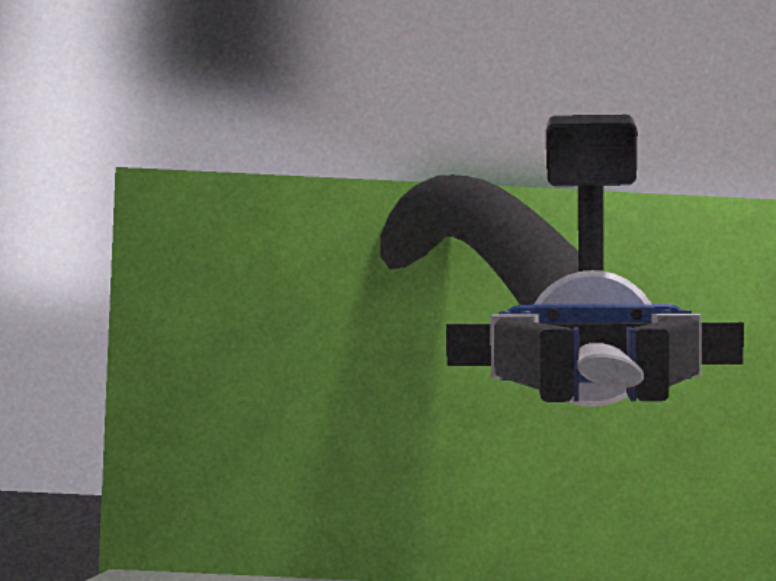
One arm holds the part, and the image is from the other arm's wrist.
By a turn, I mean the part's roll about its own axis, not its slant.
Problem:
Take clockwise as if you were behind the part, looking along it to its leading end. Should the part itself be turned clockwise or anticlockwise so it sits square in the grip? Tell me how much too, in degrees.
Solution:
clockwise, 11 deg
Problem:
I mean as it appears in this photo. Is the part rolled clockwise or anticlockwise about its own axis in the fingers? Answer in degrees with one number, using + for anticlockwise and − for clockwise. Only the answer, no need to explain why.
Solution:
-11
